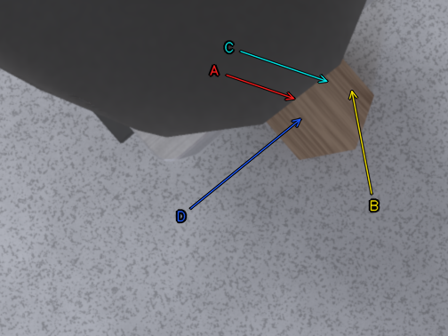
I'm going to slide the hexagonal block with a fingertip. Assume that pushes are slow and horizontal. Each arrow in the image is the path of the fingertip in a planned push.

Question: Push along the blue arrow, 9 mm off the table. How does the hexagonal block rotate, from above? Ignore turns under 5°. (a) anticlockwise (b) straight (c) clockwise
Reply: b
